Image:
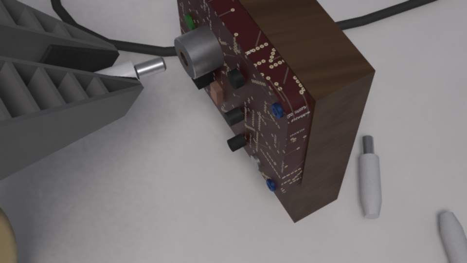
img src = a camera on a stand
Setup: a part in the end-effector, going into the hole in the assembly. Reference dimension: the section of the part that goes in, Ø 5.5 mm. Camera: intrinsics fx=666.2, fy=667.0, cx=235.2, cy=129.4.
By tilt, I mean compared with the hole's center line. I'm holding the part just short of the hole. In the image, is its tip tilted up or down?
Down
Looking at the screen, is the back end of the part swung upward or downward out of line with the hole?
upward
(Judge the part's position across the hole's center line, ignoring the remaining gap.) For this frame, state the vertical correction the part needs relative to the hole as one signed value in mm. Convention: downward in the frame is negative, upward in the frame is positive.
-2 mm
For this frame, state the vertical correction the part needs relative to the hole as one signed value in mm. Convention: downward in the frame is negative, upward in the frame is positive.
-2 mm
